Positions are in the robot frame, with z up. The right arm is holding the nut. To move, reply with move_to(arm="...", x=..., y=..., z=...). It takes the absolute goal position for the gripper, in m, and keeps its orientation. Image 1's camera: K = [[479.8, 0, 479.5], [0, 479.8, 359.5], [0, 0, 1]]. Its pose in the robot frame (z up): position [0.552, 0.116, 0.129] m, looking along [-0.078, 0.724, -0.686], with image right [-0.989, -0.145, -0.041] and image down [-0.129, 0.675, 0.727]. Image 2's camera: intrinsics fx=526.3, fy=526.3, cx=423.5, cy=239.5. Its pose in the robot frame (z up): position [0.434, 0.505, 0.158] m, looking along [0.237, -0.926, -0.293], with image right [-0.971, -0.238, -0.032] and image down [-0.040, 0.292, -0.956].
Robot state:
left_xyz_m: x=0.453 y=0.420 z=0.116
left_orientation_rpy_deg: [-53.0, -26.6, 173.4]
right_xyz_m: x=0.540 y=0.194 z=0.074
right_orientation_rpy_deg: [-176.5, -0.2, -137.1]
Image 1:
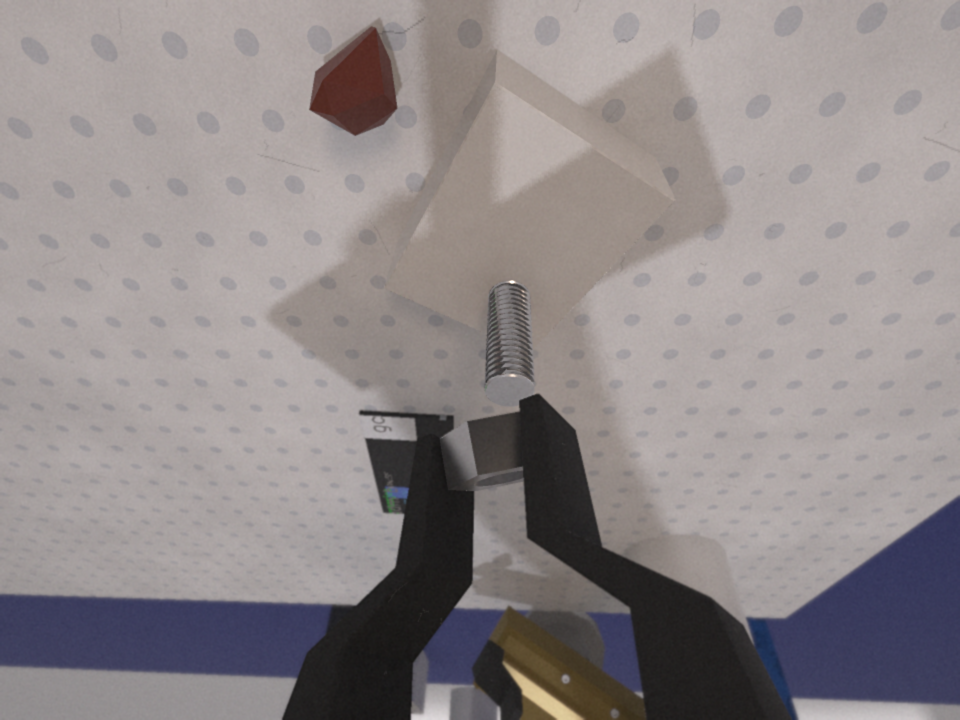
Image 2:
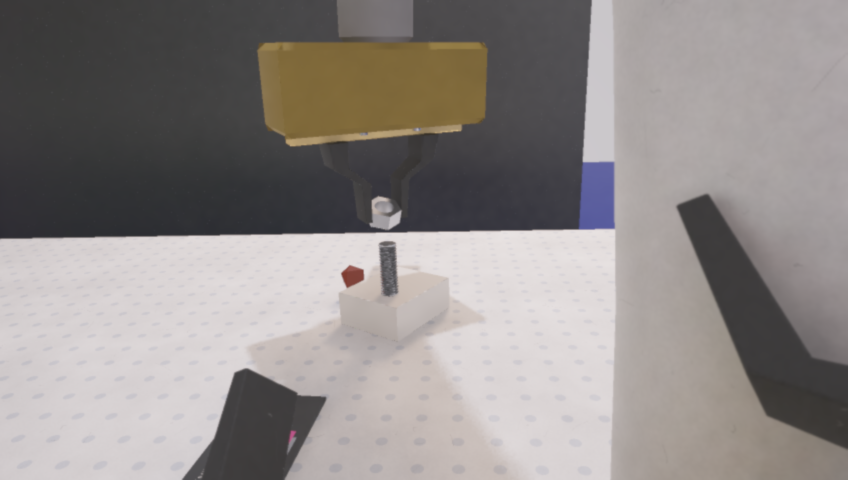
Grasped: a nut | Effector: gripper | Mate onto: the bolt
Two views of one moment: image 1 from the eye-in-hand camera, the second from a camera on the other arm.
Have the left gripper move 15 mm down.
move_to(arm="left", x=0.453, y=0.420, z=0.101)
